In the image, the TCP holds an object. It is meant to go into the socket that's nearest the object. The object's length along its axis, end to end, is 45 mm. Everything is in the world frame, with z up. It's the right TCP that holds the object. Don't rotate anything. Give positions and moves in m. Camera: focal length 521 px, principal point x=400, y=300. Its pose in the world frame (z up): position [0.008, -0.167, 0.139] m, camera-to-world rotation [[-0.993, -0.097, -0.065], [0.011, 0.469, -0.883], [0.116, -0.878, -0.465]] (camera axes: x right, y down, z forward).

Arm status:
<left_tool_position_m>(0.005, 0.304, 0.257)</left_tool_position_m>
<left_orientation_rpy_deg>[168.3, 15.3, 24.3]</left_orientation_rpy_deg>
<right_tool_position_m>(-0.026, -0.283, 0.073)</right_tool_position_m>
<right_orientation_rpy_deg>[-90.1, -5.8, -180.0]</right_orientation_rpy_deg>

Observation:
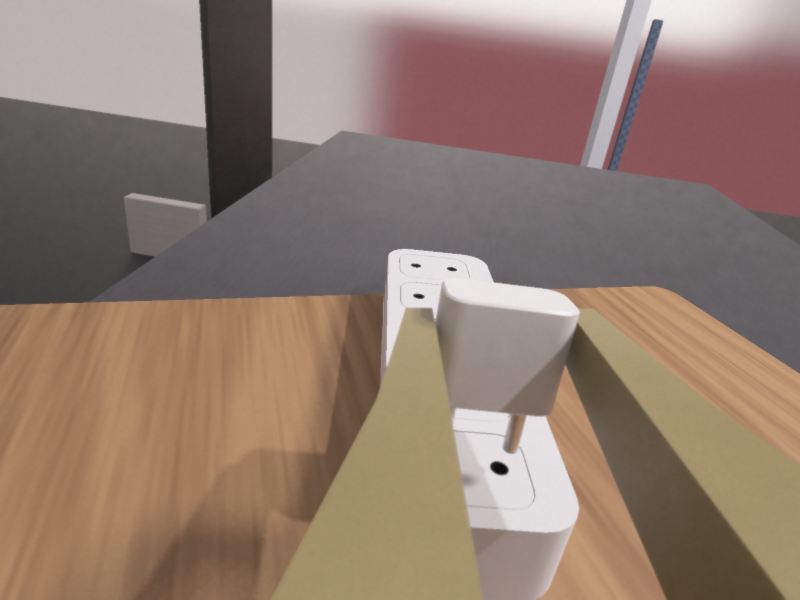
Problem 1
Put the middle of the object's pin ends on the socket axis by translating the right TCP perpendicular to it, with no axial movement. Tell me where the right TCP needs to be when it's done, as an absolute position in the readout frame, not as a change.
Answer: (-0.026, -0.287, 0.073)
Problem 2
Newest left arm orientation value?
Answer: [168.3, 15.3, 24.3]
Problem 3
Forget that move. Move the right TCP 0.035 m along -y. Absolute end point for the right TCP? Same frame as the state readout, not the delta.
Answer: (-0.026, -0.318, 0.073)
